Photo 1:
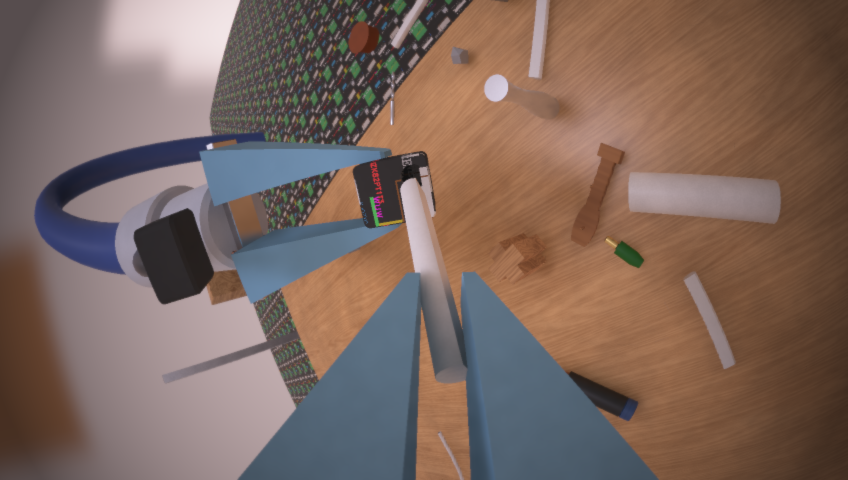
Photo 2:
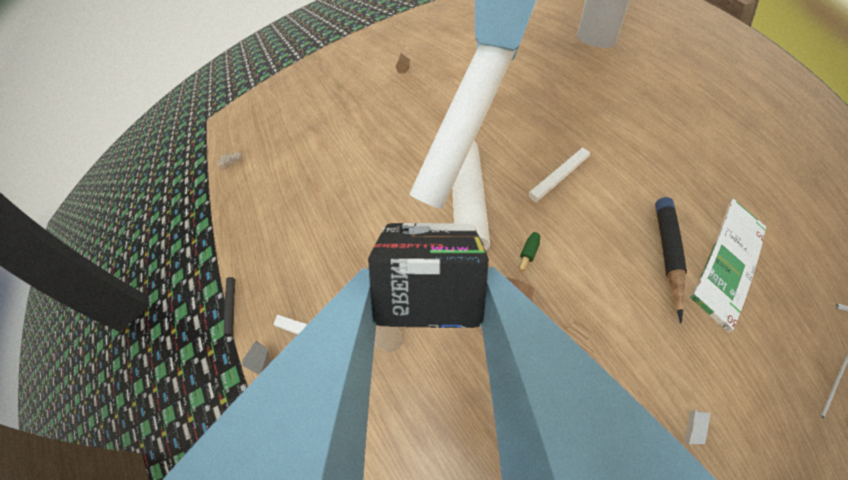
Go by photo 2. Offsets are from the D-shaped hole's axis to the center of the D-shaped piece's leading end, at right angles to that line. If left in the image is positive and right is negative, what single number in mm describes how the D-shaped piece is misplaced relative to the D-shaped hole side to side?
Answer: -3.9 mm
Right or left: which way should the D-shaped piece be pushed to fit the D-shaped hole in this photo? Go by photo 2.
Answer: It should be pushed to the left.
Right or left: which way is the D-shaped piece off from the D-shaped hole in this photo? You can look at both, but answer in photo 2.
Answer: It's off to the right.
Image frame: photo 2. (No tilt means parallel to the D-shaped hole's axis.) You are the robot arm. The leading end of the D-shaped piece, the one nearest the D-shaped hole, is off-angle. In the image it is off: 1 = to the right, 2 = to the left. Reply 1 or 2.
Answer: 2
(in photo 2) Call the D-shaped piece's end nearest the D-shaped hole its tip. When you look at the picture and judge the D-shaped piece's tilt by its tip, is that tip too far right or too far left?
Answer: The tip is too far left.
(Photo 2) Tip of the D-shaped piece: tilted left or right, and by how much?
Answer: Left by 24°
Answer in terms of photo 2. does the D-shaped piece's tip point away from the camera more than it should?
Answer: no
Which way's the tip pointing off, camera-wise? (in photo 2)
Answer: Toward the camera.
